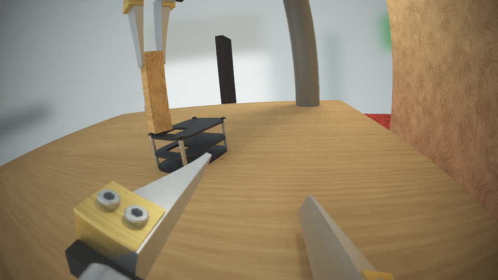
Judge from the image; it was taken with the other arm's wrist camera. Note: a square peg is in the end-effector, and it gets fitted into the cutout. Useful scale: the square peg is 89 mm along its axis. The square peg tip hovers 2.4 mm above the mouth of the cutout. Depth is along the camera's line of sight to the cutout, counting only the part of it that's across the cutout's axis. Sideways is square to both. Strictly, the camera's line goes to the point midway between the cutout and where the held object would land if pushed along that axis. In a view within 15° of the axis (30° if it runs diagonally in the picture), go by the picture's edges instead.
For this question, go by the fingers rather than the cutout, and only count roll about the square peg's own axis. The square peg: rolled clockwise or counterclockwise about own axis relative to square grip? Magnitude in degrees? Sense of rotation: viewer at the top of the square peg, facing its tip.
3° clockwise
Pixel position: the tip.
(160, 130)
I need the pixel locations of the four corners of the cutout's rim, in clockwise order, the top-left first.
(161, 132), (175, 127), (188, 128), (174, 133)
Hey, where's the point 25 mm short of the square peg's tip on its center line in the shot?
(157, 109)
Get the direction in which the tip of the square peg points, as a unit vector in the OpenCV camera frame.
[0.09, 0.96, 0.27]
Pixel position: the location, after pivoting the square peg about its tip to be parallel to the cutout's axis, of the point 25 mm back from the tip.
(156, 109)
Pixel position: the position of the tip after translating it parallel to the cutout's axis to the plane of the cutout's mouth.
(161, 132)
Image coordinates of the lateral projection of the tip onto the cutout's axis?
(174, 128)
